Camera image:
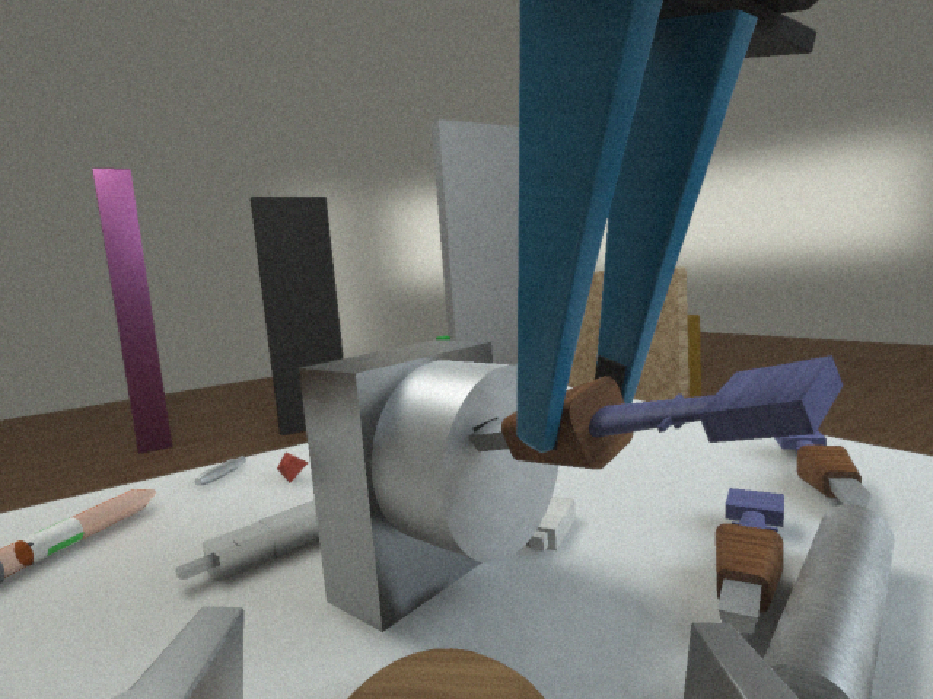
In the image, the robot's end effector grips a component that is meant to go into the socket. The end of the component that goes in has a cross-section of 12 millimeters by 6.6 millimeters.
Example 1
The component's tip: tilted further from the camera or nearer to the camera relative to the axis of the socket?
Further

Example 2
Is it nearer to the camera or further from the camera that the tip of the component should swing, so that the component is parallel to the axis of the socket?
Nearer

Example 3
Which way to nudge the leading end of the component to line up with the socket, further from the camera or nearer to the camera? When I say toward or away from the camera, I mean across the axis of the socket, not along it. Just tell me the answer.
Further

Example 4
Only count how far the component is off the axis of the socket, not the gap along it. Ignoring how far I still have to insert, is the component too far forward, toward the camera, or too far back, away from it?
It's too far forward.

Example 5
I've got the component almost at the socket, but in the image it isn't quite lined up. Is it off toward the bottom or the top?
bottom

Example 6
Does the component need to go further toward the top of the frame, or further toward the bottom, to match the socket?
Further toward the top

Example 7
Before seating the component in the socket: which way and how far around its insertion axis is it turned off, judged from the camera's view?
counterclockwise 11°

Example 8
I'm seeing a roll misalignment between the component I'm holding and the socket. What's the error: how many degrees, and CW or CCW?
11° CCW

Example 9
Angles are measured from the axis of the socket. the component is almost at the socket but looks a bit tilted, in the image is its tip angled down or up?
its tip is angled down.

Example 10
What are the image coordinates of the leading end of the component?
(482, 437)

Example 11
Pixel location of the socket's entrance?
(486, 433)

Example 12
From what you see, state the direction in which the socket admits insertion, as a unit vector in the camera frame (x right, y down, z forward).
[-0.76, -0.03, 0.65]

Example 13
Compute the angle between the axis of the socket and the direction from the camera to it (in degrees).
52 degrees

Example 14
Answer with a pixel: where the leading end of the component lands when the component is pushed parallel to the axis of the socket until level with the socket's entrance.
(479, 436)
